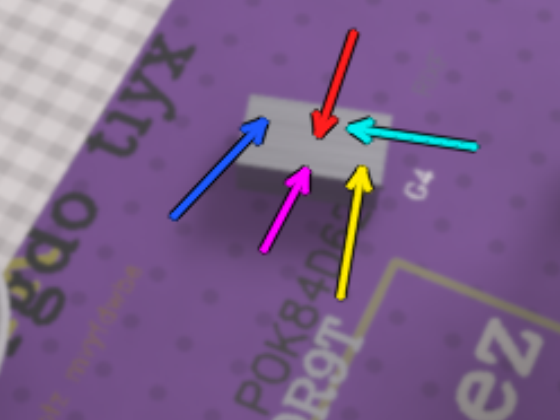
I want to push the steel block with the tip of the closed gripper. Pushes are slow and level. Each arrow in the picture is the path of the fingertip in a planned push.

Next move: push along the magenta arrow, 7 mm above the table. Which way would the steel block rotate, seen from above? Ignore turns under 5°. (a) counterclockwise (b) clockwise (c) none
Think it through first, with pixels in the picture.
The push goes from [263, 249] to [305, 171].
In the picture, it goes mostly up.
The center of mass is at [313, 152].
The push's line passes through the center of mass.
Pushing up, through the center of mass, slides it with almost no turn.
Answer: c
